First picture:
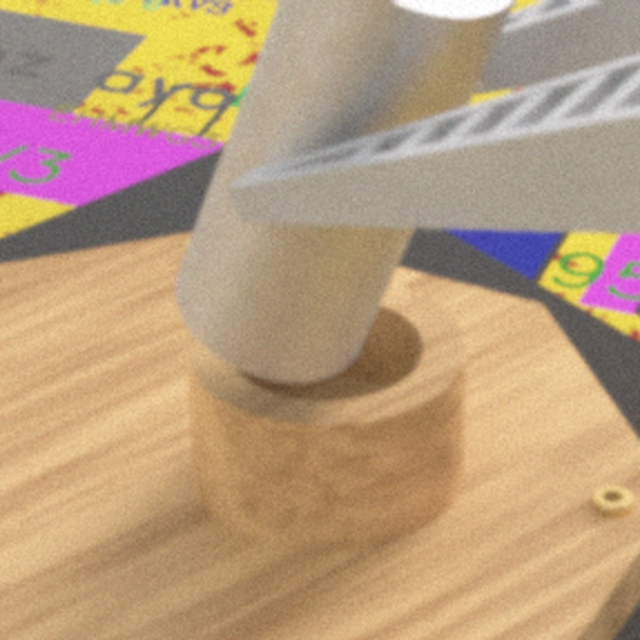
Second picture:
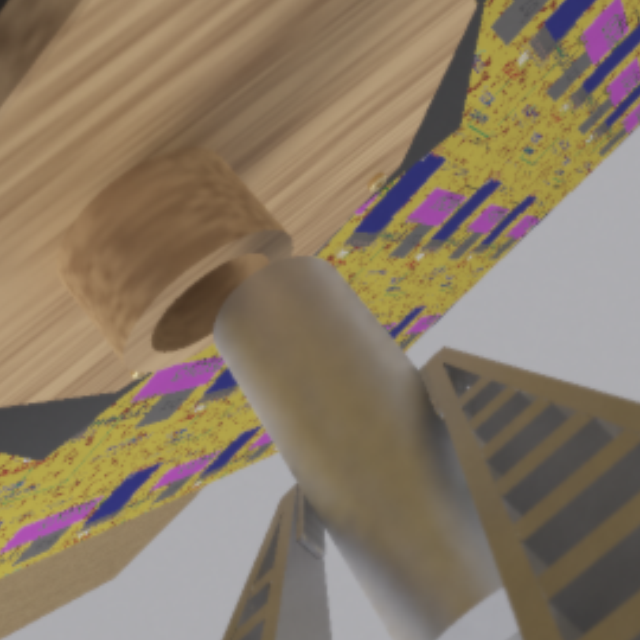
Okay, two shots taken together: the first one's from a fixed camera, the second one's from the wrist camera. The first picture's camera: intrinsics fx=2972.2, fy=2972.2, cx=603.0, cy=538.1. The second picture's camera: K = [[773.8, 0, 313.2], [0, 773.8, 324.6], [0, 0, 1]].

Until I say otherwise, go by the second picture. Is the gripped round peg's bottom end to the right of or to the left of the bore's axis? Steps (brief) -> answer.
Tip at (279,313), bore at (212,304)
Gap along the axis ≈ 7.6 mm
Pushed straight in, it lands at (249,277)
Its miss has a component of 45.7 px right
Scale that way ≈ 6.49 px/mm
Offset = 45.7 / 6.49 = 7.0 mm
Answer: right
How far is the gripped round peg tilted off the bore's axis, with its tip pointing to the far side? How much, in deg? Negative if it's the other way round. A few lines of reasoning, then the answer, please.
If it were straight, the gripped round peg would be seen about 73° from end-on
It's seen about 52° from end-on
Its back end leans 73 - 52 = 21° to the near side, so its tip points to the far side
Answer: 21
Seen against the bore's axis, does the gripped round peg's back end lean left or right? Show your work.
Tip at (279,313)
50 mm back along its center line: (476,593)
If it were straight, that would be at (505,581)
The difference has a component of 32.2 px left
At about 7.96 px/mm, that's 32.2 / 7.96 = 4.0 mm
Its back end leans asin(4.0 / 50) = 5° that way, so its tip points right
Answer: left
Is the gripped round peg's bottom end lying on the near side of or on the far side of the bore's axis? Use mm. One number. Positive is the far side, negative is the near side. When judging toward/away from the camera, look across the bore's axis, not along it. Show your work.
The second picture: tip at (279,313), bore at (212,304)
The first picture: tip at (270,308), bore at (326,347)
Let g be the gap along the axis, d the offset away from the second picture's camera, and s the offset to the right in the second picture
s ≈ 7.0 mm
In the second picture it looks 7.5 mm out along the axis: 0.94 g + 0.35 d - 0.01 s = 7.5
In the first picture it looks -6.1 mm across the axis (right is positive): -0.67 d - 0.74 s = -6.1
Solving: g = 7.5 mm, d = 1.4 mm
Answer: 1.4
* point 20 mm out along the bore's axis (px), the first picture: (323,194)
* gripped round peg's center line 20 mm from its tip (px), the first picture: (322,181)
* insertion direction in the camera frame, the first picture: [-0.04, 0.81, 0.59]
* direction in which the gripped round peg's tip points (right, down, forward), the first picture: [-0.36, 0.63, 0.69]
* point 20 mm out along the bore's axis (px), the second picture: (293,403)
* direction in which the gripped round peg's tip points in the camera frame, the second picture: [-0.48, -0.65, 0.59]
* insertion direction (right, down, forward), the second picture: [-0.63, -0.74, 0.25]
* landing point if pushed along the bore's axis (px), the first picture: (272,366)
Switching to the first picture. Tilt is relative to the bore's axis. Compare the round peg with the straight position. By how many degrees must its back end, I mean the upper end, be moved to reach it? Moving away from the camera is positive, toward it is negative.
+13°
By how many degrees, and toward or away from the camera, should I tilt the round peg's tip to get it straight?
13 degrees, toward the camera.
